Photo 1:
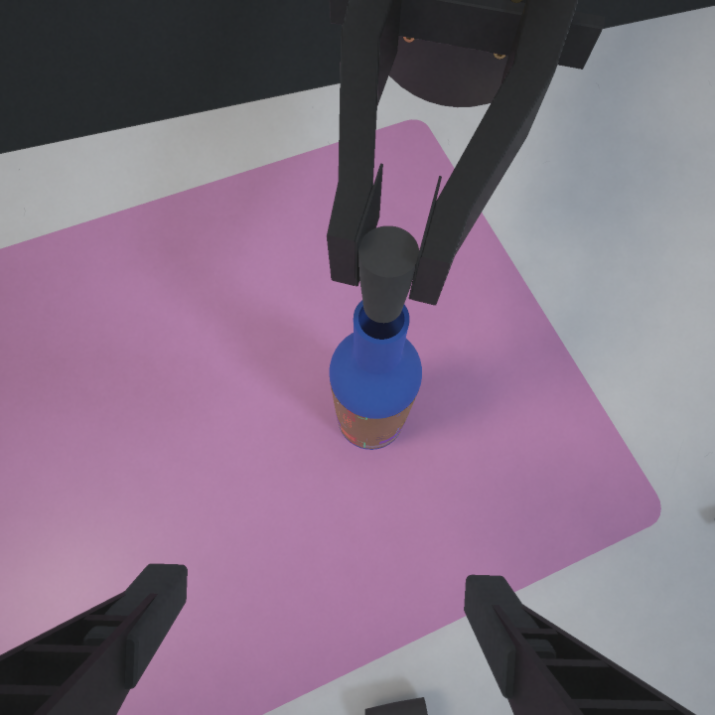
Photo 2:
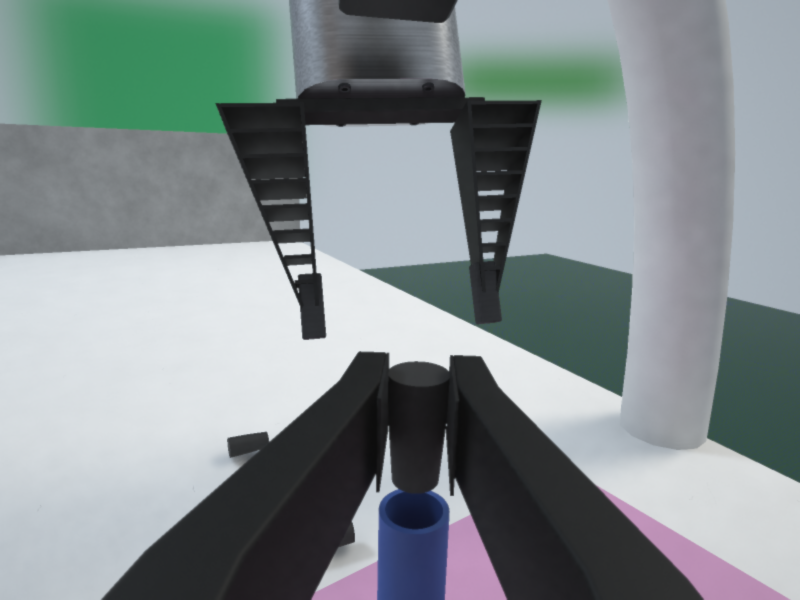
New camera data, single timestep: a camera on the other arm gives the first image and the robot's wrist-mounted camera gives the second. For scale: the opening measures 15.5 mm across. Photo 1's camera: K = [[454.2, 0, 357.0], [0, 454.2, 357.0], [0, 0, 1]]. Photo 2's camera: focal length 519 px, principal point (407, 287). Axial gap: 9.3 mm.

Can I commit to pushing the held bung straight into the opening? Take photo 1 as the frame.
Yes. It's lined up and straight, so guide it straight in.
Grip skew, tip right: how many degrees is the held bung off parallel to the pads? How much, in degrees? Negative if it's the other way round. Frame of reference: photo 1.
0
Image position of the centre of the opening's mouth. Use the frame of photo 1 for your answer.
(381, 318)
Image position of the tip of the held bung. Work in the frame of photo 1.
(382, 305)
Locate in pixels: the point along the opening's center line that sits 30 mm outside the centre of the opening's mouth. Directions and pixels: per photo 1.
(386, 270)
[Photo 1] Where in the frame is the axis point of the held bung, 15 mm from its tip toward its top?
(385, 280)
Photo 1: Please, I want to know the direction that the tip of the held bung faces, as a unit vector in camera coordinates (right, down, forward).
[0.00, 0.35, 0.94]
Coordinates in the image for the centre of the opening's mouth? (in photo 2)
(414, 509)
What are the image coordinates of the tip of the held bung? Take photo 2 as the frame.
(415, 478)
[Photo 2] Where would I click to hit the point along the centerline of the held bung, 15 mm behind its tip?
(417, 427)
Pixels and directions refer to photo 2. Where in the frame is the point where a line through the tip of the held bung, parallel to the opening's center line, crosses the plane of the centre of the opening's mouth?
(414, 509)
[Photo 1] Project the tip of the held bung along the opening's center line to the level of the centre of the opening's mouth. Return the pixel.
(381, 317)
